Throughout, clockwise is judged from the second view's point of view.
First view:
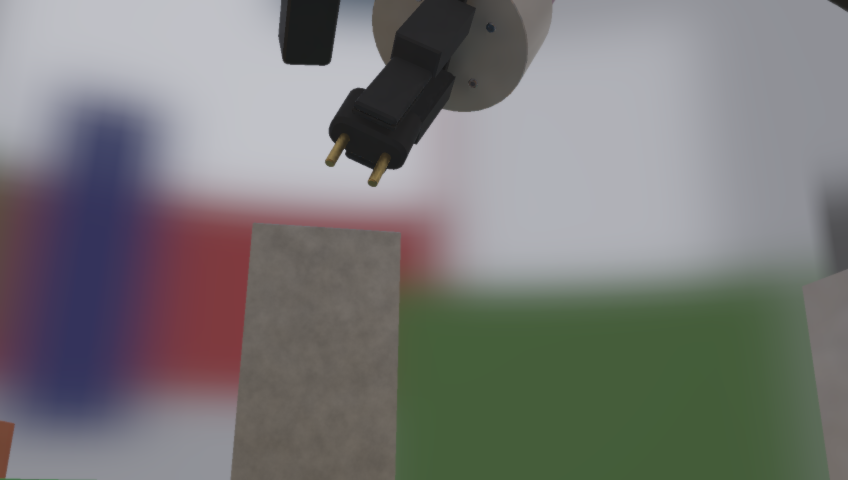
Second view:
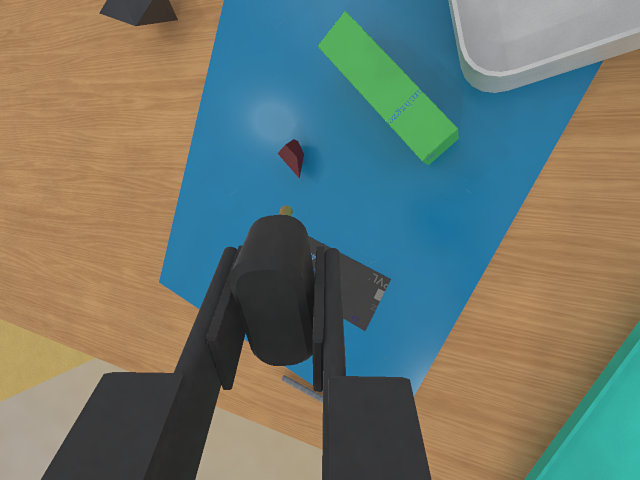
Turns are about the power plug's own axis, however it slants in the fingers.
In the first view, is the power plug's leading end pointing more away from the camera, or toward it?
toward

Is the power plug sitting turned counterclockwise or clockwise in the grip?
counterclockwise

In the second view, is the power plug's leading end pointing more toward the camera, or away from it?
away
